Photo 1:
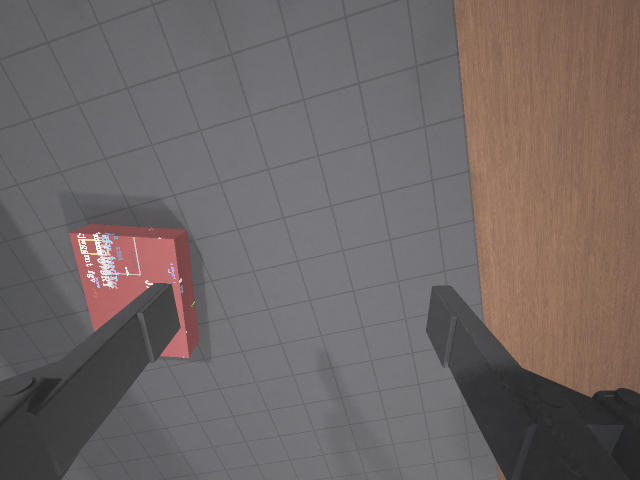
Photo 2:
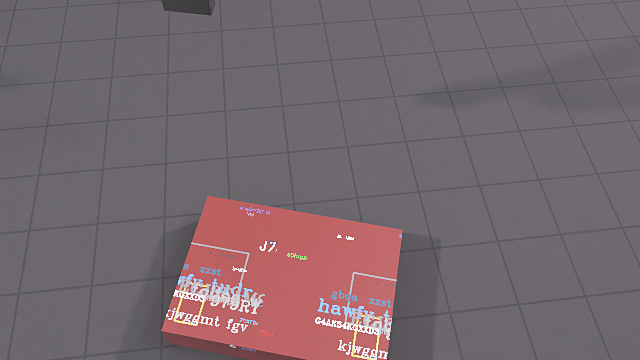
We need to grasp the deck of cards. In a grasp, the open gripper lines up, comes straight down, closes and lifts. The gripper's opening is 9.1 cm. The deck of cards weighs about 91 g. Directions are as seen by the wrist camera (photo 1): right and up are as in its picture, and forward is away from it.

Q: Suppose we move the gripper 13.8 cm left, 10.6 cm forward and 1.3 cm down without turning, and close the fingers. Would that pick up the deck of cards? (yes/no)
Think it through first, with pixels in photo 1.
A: Open fingertips: [55, 291] and [180, 293]
Their height above the table: 0.8 cm
Way in: a finger hits the deck of cards at [172, 289].
Answer: no
